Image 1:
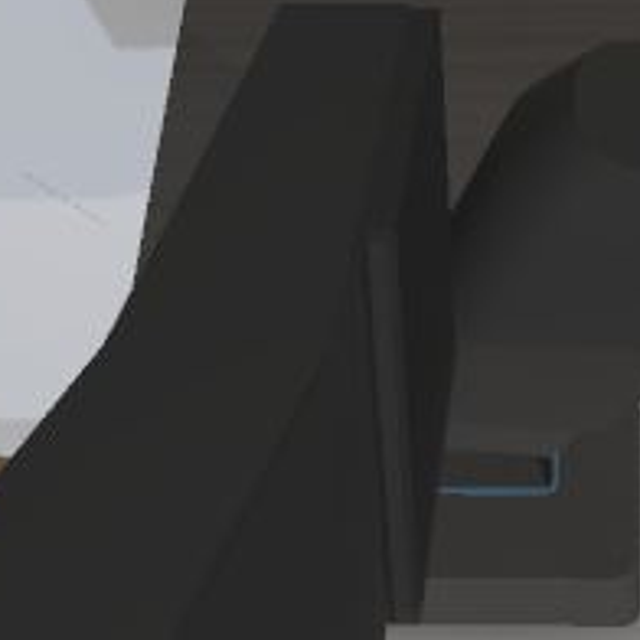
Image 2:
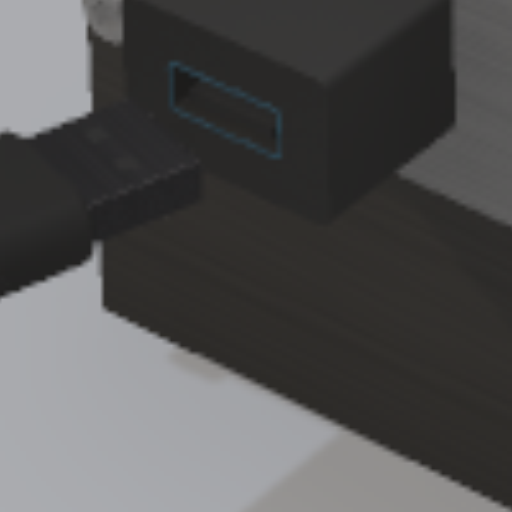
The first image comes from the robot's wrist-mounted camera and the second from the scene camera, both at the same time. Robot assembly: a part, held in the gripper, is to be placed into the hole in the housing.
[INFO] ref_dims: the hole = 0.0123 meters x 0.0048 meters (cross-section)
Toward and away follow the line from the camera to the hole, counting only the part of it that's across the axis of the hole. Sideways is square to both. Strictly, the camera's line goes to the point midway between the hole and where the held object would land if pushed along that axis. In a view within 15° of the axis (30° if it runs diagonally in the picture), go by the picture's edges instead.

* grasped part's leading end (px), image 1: (469, 415)
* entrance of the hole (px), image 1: (466, 451)
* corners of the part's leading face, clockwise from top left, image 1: (383, 373), (557, 389), (554, 458), (377, 443)
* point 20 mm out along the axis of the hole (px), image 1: (430, 366)
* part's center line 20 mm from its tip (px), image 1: (540, 325)
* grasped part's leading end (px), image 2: (168, 148)
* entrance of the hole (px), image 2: (224, 110)
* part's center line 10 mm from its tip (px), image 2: (70, 186)
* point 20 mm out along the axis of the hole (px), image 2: (77, 218)
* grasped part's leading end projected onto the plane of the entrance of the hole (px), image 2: (217, 112)
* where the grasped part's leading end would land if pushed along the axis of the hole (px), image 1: (479, 442)
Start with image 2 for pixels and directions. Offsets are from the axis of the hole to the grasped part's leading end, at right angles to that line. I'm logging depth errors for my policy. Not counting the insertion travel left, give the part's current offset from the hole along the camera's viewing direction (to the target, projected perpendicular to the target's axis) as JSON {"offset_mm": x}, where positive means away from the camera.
{"offset_mm": 1.1}
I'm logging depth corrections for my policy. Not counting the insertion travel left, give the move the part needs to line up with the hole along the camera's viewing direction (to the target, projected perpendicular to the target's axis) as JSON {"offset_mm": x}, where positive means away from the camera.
{"offset_mm": -1.1}
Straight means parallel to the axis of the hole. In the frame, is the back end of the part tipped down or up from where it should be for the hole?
up
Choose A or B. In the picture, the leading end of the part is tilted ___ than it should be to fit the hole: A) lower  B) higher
A
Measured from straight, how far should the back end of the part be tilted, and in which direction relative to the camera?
12°, toward the camera
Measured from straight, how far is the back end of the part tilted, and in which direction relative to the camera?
12°, away from the camera
